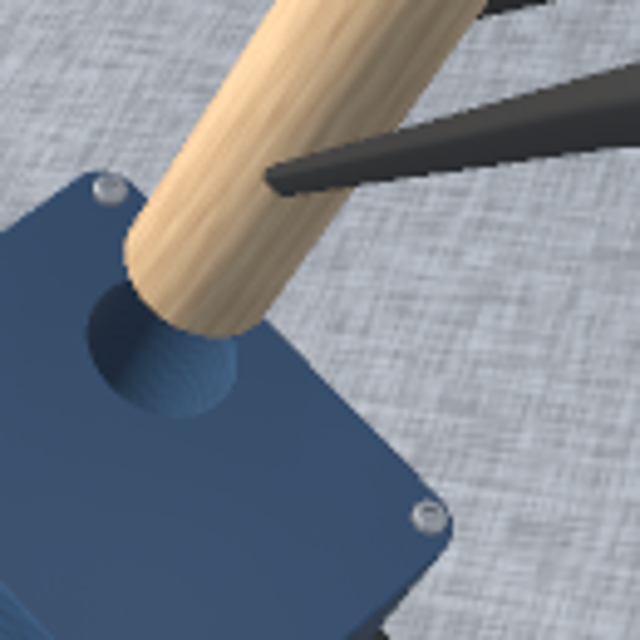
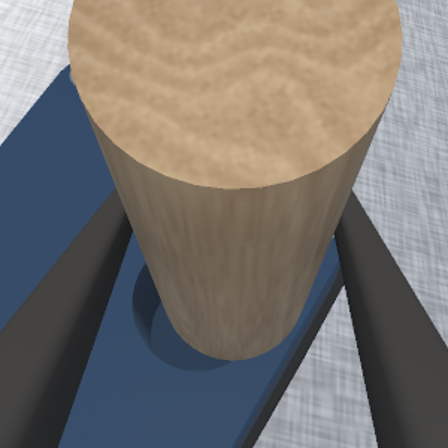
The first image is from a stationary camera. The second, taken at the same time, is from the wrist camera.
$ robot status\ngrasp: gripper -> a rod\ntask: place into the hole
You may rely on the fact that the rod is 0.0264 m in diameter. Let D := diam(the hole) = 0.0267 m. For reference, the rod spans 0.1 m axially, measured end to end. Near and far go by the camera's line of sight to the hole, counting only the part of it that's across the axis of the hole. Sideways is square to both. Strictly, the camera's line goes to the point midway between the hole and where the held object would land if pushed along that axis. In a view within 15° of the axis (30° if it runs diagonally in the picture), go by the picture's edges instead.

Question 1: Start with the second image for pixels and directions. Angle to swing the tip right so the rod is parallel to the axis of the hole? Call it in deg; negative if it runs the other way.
1
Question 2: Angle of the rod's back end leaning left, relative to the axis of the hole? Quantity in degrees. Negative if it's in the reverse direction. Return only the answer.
-1
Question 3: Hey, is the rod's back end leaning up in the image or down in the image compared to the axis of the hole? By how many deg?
1° down
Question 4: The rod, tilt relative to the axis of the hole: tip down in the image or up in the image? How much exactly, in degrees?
1° up
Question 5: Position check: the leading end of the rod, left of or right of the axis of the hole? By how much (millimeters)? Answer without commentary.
6.9 mm right
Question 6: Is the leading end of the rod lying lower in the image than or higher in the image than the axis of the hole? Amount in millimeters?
0.1 mm lower
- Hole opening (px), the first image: (162, 346)
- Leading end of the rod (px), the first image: (200, 268)
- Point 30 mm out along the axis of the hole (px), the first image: (224, 252)
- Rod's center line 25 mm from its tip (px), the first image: (255, 186)
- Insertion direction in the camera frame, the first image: [-0.29, 0.62, 0.73]
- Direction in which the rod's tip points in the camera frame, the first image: [-0.30, 0.62, 0.72]
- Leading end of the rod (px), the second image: (234, 284)
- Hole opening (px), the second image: (199, 299)
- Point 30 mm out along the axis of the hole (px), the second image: (191, 264)
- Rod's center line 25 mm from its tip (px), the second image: (234, 251)
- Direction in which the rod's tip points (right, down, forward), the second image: [-0.03, 0.45, 0.89]
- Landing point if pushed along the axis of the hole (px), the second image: (234, 300)
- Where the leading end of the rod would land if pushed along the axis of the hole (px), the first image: (170, 313)
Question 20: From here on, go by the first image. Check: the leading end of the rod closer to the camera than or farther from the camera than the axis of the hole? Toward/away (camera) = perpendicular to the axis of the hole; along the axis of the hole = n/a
Farther
